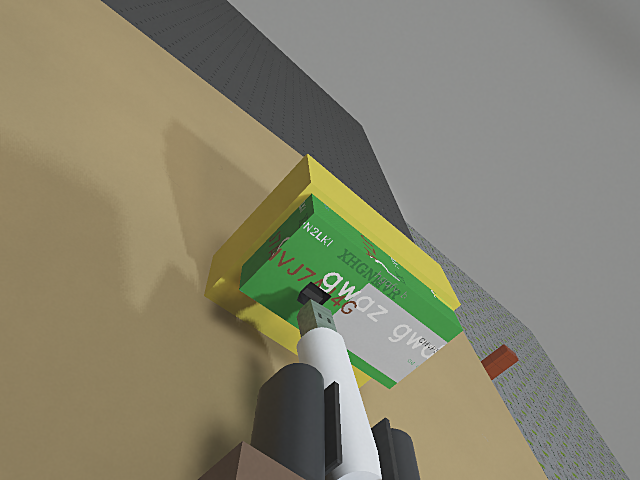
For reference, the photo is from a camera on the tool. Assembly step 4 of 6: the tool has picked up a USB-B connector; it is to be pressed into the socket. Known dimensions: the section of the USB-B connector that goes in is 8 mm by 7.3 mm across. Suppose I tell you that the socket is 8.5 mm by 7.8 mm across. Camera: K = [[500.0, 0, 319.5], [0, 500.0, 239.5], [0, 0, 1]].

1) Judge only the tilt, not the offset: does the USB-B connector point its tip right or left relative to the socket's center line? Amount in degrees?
Left, 6°
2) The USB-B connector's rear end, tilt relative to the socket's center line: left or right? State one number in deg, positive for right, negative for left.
6
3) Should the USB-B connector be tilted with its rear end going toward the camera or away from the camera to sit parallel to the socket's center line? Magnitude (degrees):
Toward, 6°
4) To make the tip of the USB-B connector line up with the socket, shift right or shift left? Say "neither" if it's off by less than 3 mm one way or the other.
neither
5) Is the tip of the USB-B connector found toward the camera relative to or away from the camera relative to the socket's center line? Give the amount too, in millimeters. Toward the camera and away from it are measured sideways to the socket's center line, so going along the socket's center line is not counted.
Toward, 0.3 mm
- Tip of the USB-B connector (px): (312, 312)
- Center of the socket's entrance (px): (312, 297)
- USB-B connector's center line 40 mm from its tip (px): (343, 435)
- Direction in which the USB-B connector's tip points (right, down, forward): [-0.18, -0.57, 0.80]
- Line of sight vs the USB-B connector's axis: 44°
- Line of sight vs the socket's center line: 36°
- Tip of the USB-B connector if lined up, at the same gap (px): (314, 313)
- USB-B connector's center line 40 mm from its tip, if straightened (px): (321, 426)
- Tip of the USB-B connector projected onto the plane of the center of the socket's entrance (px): (310, 296)
